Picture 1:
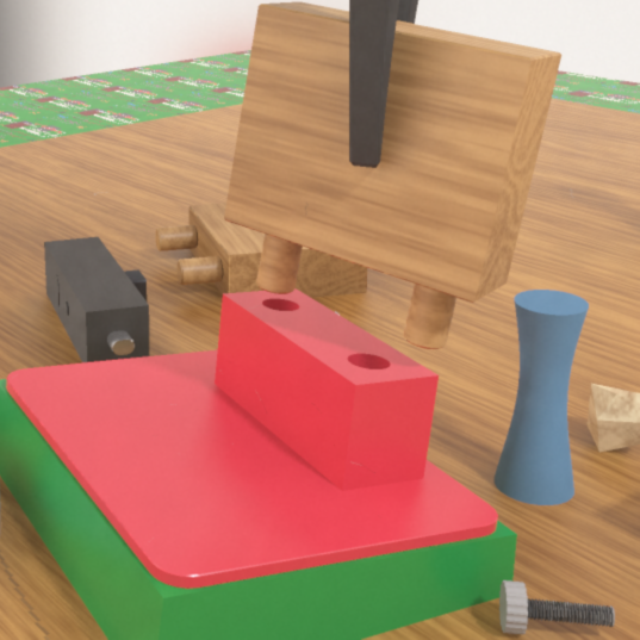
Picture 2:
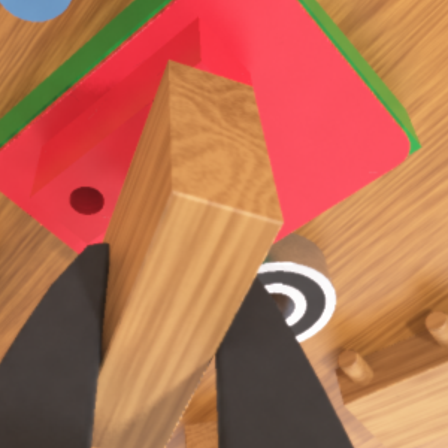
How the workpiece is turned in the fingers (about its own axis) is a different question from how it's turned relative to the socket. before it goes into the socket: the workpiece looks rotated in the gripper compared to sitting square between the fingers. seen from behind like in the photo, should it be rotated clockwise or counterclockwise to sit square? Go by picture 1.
counterclockwise
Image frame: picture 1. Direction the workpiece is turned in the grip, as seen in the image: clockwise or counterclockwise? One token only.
clockwise
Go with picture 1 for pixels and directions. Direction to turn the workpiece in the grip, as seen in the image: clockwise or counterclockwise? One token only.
counterclockwise
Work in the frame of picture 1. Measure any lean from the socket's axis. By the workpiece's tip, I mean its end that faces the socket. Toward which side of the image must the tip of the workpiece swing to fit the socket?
Right
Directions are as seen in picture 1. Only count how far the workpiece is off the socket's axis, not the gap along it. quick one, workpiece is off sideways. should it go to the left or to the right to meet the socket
to the left
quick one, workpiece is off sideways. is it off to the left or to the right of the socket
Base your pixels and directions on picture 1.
to the right
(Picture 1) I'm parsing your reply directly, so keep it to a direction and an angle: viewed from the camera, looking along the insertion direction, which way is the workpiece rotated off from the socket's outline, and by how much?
counterclockwise 29°
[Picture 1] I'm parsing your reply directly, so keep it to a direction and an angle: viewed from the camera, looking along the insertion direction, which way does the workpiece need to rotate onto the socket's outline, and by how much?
clockwise 29°
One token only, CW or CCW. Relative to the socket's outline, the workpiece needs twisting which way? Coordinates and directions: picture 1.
CW
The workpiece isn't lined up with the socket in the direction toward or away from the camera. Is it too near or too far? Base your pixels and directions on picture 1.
Too near
